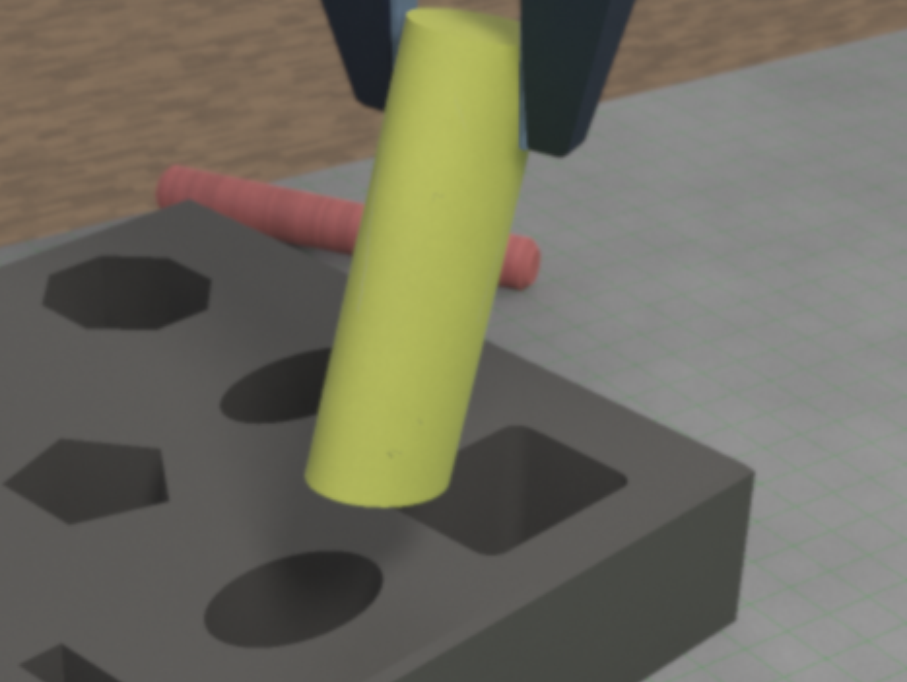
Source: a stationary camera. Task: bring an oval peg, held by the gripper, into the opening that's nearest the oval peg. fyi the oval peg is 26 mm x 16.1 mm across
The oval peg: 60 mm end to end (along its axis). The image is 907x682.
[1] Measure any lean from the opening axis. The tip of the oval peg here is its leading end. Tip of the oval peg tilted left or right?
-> Left
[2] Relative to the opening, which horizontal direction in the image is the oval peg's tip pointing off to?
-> Left
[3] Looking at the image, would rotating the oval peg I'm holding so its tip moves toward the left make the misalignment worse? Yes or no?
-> Yes
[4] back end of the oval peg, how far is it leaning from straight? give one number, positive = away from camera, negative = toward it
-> +11.0°
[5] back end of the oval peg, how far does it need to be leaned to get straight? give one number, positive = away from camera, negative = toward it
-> -11.0°
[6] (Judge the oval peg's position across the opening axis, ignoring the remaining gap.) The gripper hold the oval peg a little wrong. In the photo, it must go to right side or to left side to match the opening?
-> Left side
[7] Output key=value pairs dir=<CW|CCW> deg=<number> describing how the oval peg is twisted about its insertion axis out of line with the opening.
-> dir=CCW deg=12.6
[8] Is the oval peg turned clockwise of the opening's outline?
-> No.
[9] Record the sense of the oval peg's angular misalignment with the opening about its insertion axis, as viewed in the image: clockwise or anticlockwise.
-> anticlockwise
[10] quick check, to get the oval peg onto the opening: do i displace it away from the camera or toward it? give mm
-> toward the camera, 1.2 mm
